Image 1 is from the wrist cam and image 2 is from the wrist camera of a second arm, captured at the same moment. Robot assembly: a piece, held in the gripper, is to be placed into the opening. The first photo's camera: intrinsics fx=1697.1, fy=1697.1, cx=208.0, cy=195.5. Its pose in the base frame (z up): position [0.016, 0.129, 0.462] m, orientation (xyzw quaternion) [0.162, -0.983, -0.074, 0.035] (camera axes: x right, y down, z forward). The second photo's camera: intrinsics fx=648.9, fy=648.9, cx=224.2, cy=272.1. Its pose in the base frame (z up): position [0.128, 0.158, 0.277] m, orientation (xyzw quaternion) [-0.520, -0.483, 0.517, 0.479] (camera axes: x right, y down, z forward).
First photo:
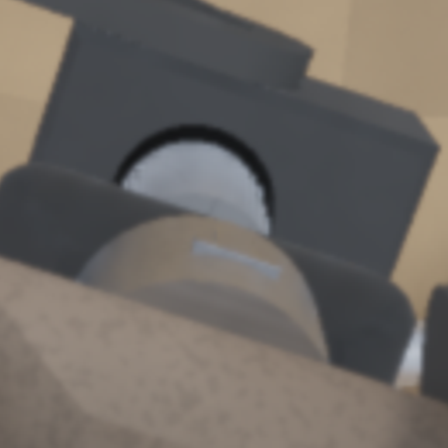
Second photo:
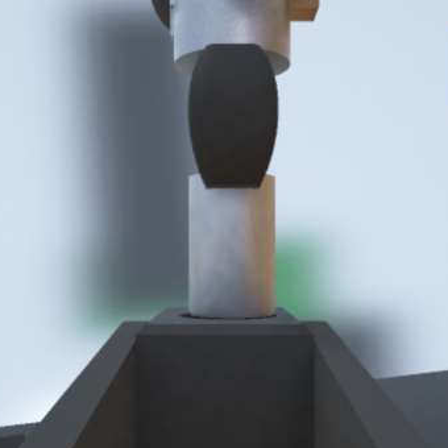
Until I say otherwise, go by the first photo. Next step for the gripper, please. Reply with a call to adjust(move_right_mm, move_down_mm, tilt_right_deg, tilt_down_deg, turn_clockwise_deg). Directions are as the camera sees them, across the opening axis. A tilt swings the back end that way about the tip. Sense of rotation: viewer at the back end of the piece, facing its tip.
adjust(0.1, -0.8, 0, 0, 0)
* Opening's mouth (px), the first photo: [192, 206]
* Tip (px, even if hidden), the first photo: [191, 213]
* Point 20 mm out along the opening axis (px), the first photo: [192, 249]
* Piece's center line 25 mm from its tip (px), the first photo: [190, 270]
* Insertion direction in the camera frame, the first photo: [-0.01, -0.22, 0.97]
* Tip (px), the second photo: [232, 314]
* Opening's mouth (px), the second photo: [227, 315]
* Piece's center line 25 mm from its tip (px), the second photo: [232, 187]
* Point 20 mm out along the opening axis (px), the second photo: [227, 213]
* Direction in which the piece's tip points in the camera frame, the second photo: [0.00, 1.00, 0.02]
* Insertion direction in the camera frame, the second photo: [0.00, 1.00, 0.02]
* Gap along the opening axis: 0 mm
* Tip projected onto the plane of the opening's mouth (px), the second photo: [232, 315]
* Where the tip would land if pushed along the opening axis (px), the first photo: [191, 213]
